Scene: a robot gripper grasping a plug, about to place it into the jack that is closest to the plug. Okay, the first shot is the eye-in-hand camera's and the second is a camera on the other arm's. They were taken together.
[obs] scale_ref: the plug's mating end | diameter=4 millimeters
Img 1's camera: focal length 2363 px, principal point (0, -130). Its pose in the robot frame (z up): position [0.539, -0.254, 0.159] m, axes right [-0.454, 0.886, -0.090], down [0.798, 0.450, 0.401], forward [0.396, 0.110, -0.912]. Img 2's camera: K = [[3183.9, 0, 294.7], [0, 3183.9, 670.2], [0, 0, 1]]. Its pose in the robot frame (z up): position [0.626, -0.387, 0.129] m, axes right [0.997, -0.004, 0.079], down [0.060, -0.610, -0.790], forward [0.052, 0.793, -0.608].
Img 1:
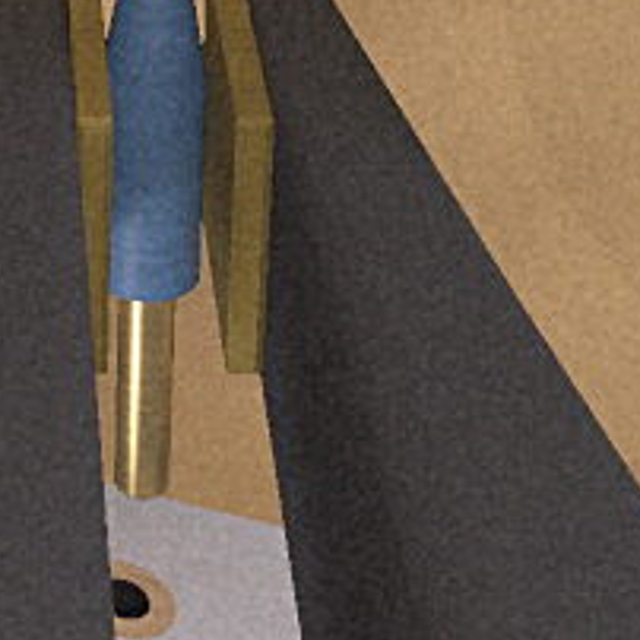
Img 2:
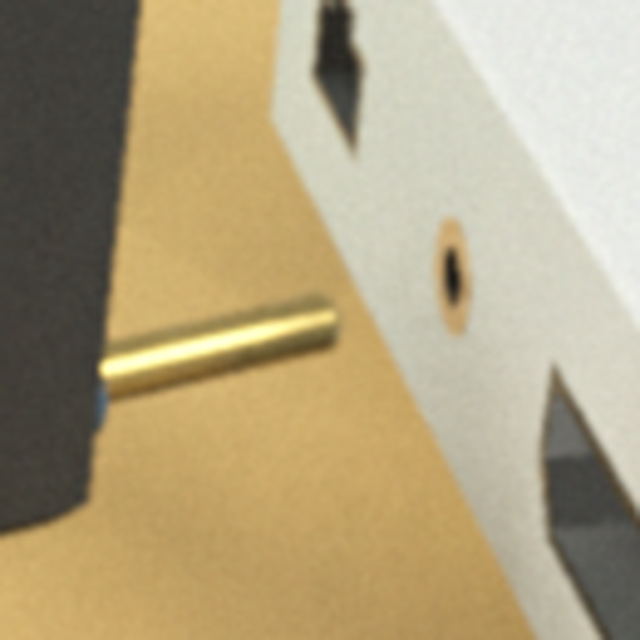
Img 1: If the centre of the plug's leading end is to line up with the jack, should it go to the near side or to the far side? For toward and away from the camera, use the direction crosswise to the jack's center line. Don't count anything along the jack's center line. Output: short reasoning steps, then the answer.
Img 1: tip at (141, 488), jack at (122, 599)
Img 2: tip at (331, 320), jack at (453, 276)
Let g be the gap along the axis, d the offset away from img 1's camera, and s the offset to the right in img 1
s ≈ -1.1 mm
In img 1 it looks 7.8 mm out along the axis: 0.77 g + 0.64 d = 7.8
In img 2 it looks 2.3 mm across the axis (down is positive): 0.75 d - 0.66 s = 2.3
Solving: g = 8.4 mm, d = 2.1 mm
Answer: Near side
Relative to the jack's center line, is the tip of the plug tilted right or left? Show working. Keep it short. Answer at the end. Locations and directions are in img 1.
Tip at (141, 488)
30 mm back along its center line: (151, 121)
If it were straight, that would be at (252, 142)
The difference has a component of 102.2 px left
At about 14.89 px/mm, that's 102.2 / 14.89 = 6.9 mm
Its back end leans asin(6.9 / 30) = 13° that way, so its tip points right
Answer: Right
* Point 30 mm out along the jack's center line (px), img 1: (230, 264)
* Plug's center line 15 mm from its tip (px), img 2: (126, 368)
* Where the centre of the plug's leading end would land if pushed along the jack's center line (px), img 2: (452, 312)
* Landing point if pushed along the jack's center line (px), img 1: (113, 575)
